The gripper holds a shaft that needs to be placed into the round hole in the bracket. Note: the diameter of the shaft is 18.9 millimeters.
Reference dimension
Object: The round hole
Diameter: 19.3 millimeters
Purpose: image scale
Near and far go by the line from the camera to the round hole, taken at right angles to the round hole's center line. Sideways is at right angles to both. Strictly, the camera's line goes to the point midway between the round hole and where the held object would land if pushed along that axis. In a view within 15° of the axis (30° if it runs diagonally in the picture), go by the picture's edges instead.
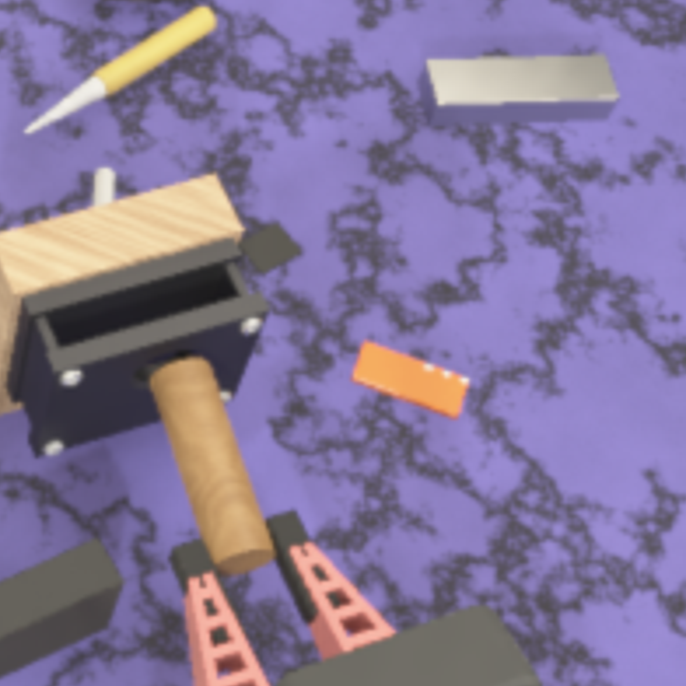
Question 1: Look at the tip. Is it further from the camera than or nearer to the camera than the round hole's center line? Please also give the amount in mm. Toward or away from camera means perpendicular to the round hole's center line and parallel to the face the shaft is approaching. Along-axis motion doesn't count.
Hard to tell from this view: probably between 8 mm nearer and 4 mm further. I'd look again from closer, or from another side.
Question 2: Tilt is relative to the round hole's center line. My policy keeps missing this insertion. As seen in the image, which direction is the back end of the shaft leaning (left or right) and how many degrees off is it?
Left, 6 degrees
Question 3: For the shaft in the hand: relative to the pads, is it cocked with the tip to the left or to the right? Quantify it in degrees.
Right, 6°
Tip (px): (180, 374)
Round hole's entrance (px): (164, 369)
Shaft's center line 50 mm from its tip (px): (230, 523)
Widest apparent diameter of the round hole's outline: 63 px
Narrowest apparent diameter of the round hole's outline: 24 px
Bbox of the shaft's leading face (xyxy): [150, 358, 210, 389]
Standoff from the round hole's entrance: 5 mm
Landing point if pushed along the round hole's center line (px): (174, 361)
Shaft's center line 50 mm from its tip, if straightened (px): (248, 519)
